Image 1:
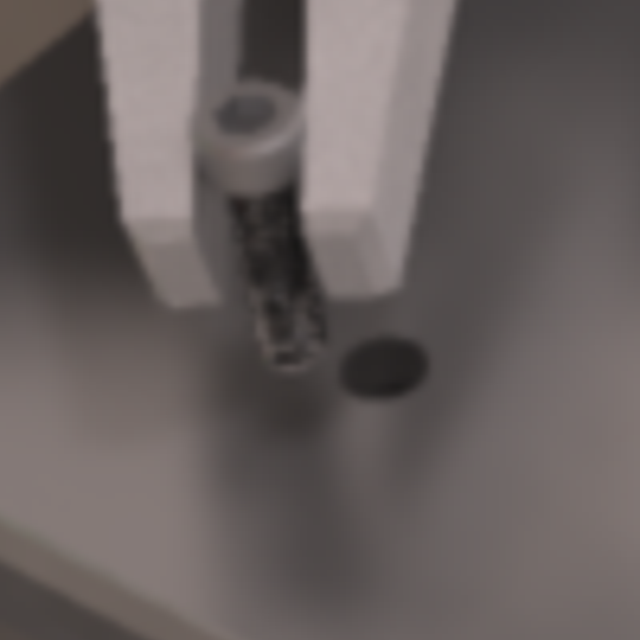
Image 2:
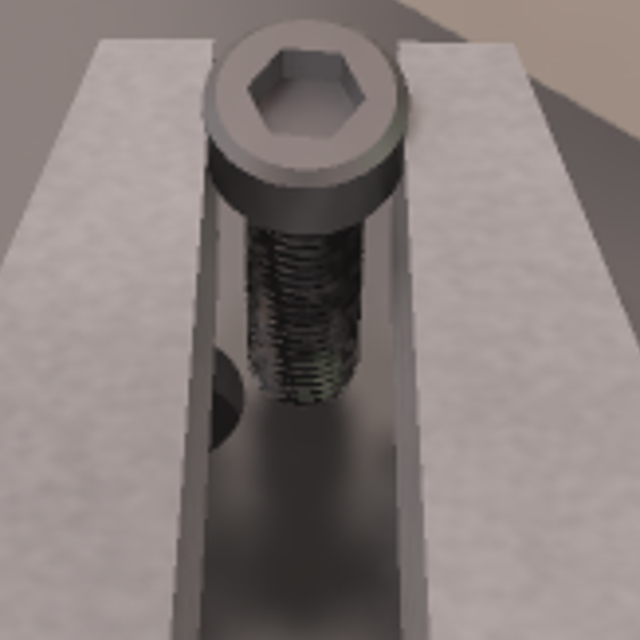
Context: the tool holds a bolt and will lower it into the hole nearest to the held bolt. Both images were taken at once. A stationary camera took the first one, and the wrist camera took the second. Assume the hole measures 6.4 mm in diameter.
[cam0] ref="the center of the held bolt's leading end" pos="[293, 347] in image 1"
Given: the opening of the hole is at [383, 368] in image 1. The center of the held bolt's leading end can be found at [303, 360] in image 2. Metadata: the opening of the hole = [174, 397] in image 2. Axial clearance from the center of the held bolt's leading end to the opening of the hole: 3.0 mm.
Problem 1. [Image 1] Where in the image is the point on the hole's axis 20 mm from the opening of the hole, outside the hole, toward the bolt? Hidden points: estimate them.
[343, 155]
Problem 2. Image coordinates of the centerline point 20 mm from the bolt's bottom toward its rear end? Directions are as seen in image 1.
[248, 131]
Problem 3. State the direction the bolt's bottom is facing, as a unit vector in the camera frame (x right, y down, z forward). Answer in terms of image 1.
[0.06, 0.76, 0.65]
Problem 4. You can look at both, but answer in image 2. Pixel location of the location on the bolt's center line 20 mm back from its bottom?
[305, 115]
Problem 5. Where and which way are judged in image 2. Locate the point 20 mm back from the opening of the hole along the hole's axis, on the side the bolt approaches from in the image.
[154, 166]
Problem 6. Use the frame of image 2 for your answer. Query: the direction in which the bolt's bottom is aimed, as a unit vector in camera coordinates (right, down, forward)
[0.01, 0.55, 0.83]
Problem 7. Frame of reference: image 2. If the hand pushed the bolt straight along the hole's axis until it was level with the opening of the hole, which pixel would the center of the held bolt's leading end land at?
[302, 390]
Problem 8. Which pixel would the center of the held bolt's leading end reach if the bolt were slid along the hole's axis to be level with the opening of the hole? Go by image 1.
[299, 377]
